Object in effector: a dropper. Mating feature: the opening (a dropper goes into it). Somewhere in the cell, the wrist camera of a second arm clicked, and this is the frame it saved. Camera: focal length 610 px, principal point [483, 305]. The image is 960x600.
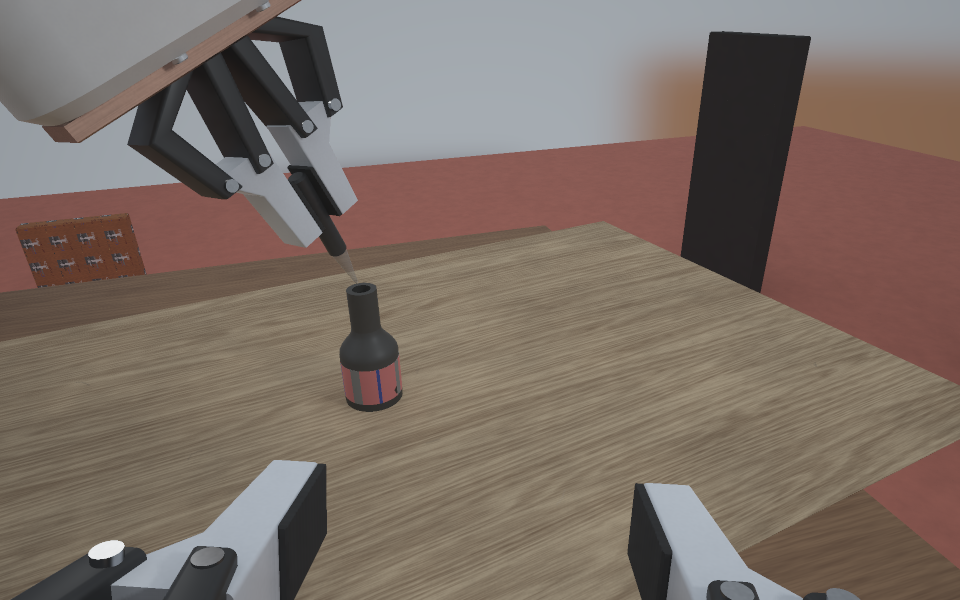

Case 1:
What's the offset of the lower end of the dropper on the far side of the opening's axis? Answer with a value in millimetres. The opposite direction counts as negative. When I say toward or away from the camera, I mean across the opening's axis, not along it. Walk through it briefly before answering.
Tip at [356, 282], opening at [361, 288]
Gap along the axis ≈ 4.6 mm
Pushed straight in, it lands at [357, 291]
Its miss has a component of 2.3 px closer to the camera
Scale that way ≈ 0.92 px/mm
Offset = 2.3 / 0.92 = 2.5 mm
=> -2.5
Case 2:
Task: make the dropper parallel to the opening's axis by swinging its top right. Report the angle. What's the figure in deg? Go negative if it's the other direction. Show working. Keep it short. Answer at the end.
Tip at [356, 282]
50 mm back along its center line: [303, 191]
If it were straight, that would be at [342, 170]
The difference has a component of 40.0 px left
At about 2.58 px/mm, that's 40.0 / 2.58 = 15.5 mm
Its top leans asin(15.5 / 50) = 18° that way, so its tip points right
=> +18
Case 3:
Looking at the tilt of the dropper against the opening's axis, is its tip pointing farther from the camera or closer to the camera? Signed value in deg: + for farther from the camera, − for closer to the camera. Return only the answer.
+15
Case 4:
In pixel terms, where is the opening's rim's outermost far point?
[360, 285]
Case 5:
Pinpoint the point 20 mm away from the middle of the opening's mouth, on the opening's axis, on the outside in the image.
[356, 247]
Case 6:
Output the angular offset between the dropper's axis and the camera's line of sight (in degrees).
54 degrees
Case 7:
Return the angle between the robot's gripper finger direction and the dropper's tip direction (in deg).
6 degrees
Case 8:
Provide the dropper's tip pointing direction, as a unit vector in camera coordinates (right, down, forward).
[0.27, 0.68, 0.68]
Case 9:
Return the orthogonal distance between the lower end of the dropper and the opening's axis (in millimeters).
3.1 mm
